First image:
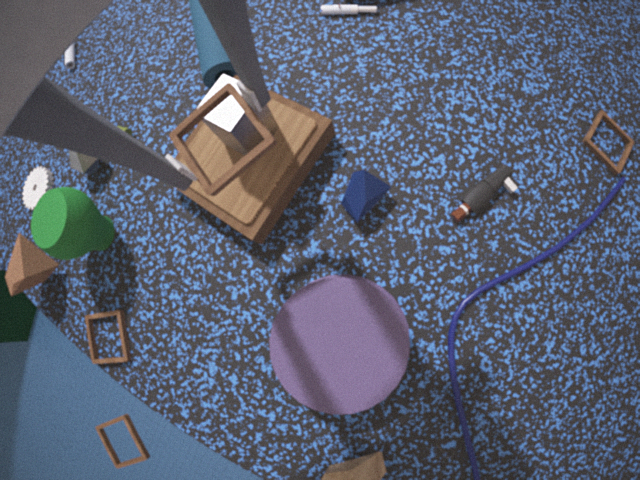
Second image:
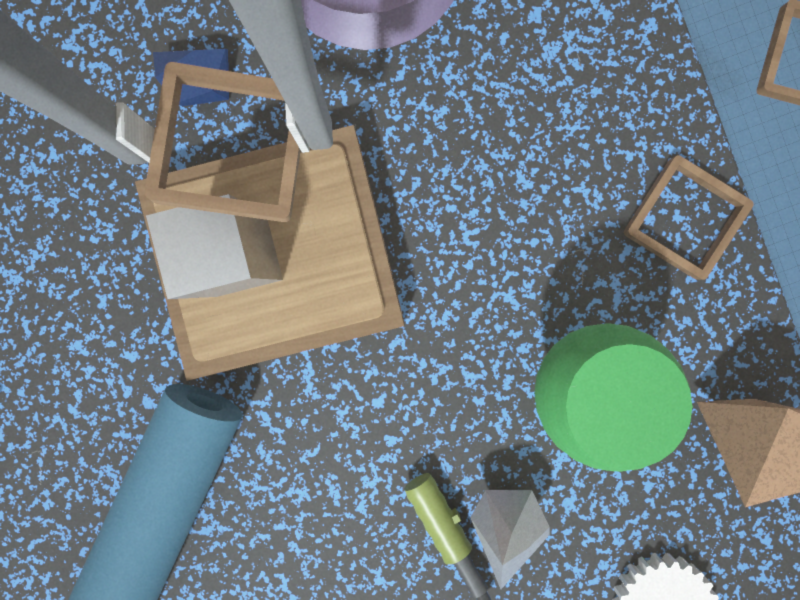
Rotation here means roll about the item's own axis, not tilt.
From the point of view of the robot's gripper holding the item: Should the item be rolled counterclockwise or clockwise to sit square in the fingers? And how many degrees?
11 deg counterclockwise
